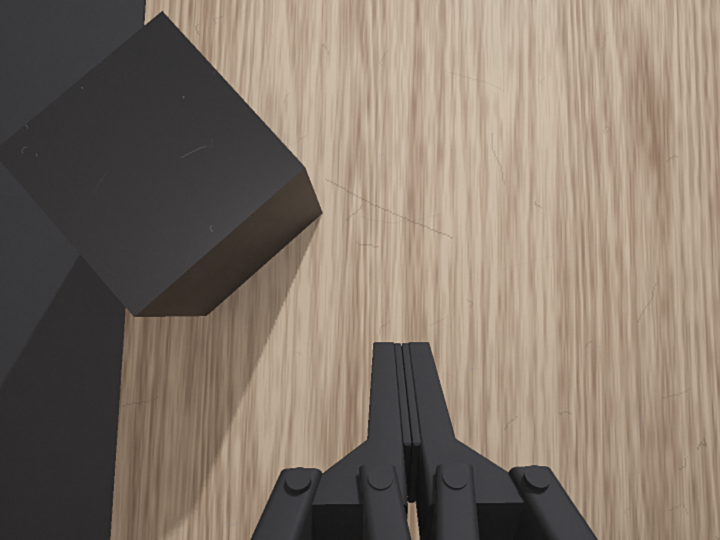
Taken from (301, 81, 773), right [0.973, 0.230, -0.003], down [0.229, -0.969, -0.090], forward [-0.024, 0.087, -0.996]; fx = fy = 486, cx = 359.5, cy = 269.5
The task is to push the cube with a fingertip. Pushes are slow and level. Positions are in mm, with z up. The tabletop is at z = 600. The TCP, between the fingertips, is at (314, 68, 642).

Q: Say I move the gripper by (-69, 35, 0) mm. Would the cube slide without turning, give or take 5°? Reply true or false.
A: true

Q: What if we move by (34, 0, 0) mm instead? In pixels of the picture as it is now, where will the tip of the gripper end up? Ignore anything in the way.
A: (523, 400)

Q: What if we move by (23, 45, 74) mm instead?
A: (715, 123)

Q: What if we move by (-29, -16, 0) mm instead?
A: (278, 404)

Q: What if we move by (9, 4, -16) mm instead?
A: (427, 360)

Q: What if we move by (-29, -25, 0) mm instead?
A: (270, 441)
